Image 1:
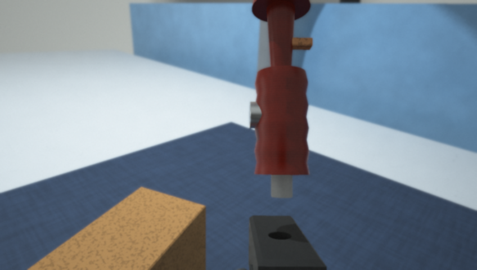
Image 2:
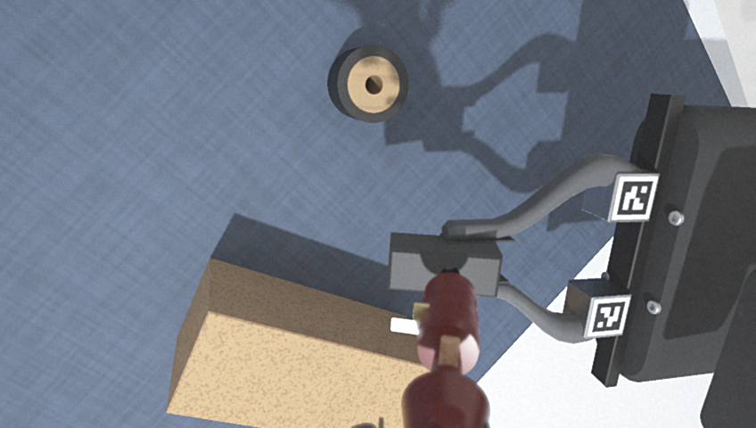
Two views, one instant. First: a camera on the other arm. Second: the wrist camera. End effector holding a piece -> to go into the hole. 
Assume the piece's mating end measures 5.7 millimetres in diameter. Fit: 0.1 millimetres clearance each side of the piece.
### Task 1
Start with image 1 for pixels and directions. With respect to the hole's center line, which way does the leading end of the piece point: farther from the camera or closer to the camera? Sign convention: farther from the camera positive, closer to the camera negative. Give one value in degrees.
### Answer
-6

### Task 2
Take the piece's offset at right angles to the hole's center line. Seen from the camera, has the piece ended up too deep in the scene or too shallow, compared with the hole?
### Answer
Too deep

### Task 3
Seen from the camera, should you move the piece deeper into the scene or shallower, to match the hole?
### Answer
Shallower
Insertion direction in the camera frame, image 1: [-0.01, 1.00, 0.00]
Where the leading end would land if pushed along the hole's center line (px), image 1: (281, 234)
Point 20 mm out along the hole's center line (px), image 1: (280, 159)

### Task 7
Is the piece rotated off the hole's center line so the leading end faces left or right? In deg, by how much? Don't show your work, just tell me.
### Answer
Right, 1°
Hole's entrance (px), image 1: (279, 235)
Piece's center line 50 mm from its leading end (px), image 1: (280, 17)
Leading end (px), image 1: (281, 196)
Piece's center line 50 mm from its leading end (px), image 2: (445, 400)
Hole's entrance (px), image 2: (450, 275)

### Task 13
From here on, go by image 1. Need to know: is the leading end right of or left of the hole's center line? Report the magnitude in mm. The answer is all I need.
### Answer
Right, 0.4 mm
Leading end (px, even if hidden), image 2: (450, 287)
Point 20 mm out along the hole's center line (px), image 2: (457, 305)
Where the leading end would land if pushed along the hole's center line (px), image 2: (447, 273)
